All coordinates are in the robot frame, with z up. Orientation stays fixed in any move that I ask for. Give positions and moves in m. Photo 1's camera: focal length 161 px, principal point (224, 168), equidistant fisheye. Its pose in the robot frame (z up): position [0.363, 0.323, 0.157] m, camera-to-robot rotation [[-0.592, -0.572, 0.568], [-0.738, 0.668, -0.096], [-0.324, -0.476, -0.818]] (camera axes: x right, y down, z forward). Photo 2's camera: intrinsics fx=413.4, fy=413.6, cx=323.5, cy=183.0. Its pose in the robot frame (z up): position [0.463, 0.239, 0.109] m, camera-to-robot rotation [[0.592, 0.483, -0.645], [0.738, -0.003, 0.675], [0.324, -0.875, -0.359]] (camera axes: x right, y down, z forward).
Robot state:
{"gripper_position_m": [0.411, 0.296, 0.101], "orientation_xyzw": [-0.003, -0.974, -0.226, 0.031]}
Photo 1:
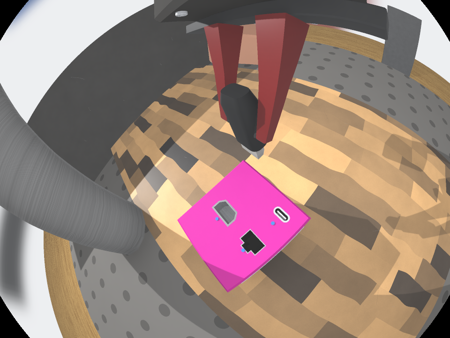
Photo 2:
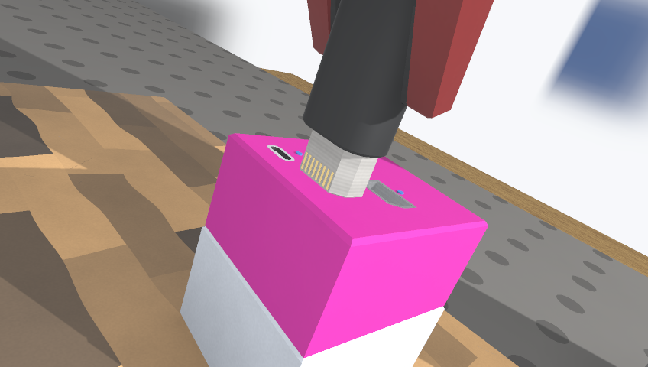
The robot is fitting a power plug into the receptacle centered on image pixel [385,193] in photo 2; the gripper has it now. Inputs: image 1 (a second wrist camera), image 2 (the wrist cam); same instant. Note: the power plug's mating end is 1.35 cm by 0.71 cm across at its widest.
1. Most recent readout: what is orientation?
[-0.003, -0.974, -0.226, 0.031]
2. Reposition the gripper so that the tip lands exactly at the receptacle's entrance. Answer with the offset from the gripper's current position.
[-0.012, 0.037, -0.010]
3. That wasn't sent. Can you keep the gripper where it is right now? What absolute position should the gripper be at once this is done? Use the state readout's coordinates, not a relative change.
[0.411, 0.296, 0.101]
